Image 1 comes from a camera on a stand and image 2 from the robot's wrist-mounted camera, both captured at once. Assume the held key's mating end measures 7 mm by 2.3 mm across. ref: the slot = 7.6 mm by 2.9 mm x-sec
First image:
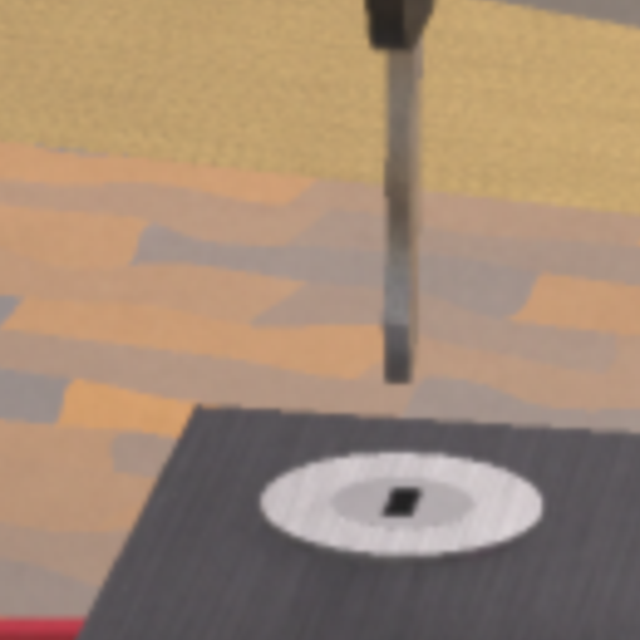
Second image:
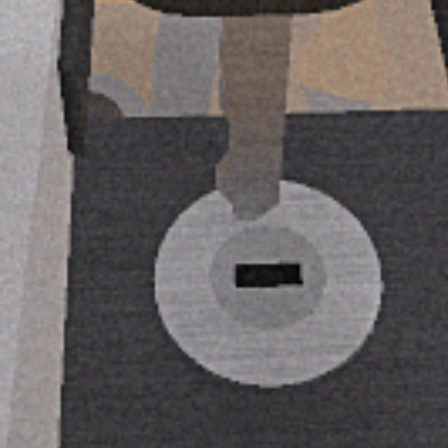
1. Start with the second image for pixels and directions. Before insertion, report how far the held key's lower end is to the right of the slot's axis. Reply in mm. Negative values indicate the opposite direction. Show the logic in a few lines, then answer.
Bottom at (243, 211), slot at (268, 275)
Gap along the axis ≈ 13.1 mm
Pushed straight in, it lands at (240, 276)
Its miss has a component of 27.3 px to the left
Scale that way ≈ 8.91 px/mm
Offset = 27.3 / 8.91 = 3.1 mm
So: -3.1
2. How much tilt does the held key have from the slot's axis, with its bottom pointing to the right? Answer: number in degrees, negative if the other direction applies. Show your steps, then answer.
Bottom at (243, 211)
30 mm back along its center line: (250, 21)
If it were straight, that would be at (250, 21)
The difference has a component of 0.0 px to the left
At about 11.35 px/mm, that's 0.0 / 11.35 = 0.0 mm
Its tail end leans asin(0.0 / 30) = 0° that way
So: 0
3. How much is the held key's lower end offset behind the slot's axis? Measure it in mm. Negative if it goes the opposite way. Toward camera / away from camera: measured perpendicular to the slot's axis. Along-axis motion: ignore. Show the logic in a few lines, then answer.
The second image: bottom at (243, 211), slot at (268, 275)
The first image: bottom at (399, 379), slot at (402, 503)
Let g be the gap along the axis, d the offset away from the second image's camera, and s the offset to the right in the second image
s ≈ -3.1 mm
In the second image it looks 6.2 mm out along the axis: 0.5 g + 0.87 d + 0.02 s = 6.2
In the first image it looks 11.1 mm out along the axis: 0.93 g + 0.09 d + 0.35 s = 11.1
Solving: g = 13.1 mm, d = -0.4 mm
So: -0.4
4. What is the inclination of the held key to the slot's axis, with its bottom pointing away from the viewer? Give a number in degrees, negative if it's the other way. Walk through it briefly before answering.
If it were straight, the held key would be seen about 33° from end-on
It's seen about 33° from end-on
Its tail end leans 33 - 33 = 0°
So: 0
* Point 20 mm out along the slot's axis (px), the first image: (405, 295)
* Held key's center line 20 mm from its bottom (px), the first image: (402, 168)
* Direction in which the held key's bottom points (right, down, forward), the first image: [-0.04, 0.94, 0.33]
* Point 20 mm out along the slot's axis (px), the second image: (275, 172)
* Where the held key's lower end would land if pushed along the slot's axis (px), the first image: (397, 514)
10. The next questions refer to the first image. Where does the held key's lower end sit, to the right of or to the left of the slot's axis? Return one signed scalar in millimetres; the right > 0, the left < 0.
-0.5
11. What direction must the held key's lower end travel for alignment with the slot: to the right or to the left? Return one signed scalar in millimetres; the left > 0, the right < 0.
-0.5
